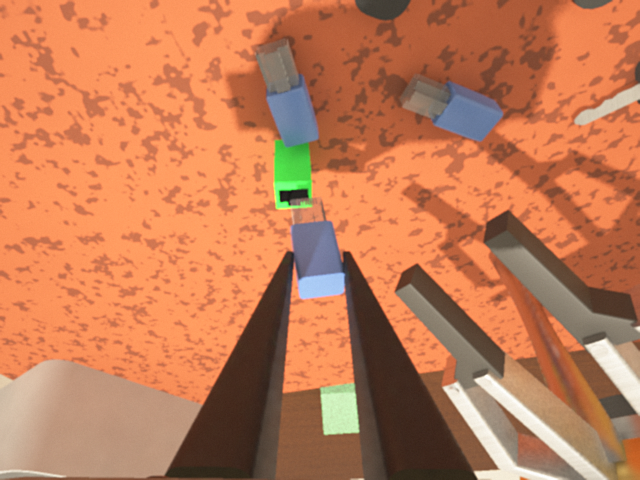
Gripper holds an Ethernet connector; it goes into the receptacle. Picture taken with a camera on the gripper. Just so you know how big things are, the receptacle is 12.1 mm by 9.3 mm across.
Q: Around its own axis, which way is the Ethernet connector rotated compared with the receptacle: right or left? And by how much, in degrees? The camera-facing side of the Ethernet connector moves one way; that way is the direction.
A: 0°
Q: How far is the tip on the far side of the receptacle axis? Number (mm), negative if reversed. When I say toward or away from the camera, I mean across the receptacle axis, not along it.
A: -4.0
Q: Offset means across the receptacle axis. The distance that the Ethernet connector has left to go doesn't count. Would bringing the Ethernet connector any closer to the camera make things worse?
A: Yes
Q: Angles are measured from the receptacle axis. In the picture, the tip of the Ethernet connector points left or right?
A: left
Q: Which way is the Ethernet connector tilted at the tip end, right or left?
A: Left
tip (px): [306, 204]
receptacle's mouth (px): [293, 195]
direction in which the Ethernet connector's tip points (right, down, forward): [-0.13, -0.73, 0.67]
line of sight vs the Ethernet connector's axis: 44°
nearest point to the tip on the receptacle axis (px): [294, 212]
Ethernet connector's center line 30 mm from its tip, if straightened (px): [310, 266]
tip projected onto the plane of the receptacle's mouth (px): [305, 187]
